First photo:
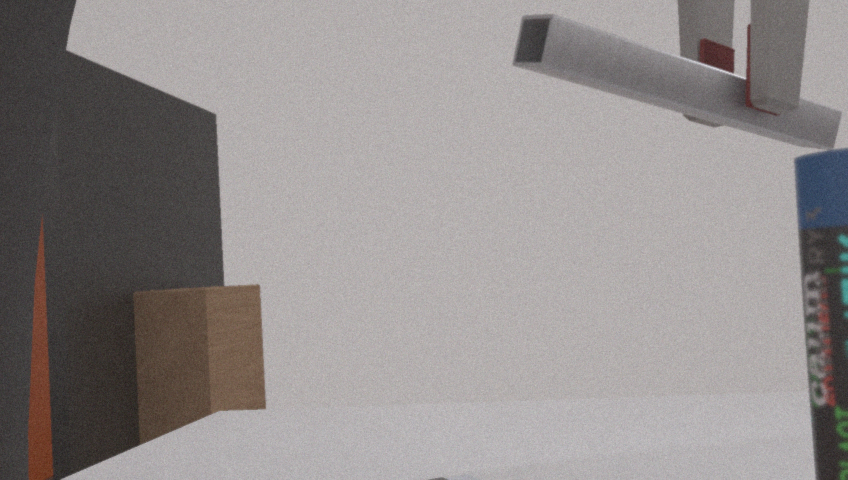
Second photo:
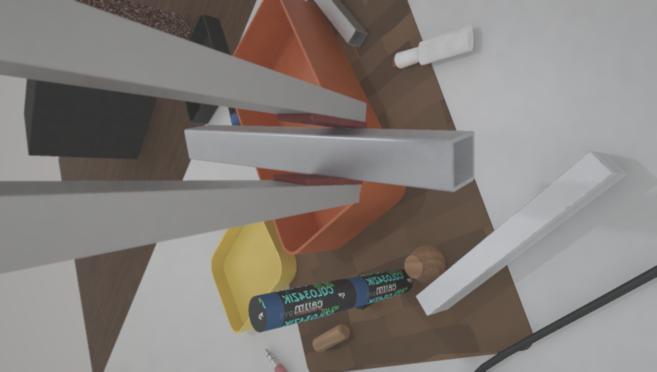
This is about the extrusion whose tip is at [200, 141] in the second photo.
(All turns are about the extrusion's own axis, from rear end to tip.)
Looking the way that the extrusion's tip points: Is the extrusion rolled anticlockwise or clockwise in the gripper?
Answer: Anticlockwise
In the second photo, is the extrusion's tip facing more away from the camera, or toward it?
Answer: Away
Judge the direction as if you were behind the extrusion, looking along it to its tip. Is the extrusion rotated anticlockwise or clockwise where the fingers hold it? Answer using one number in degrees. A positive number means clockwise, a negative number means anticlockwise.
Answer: -14
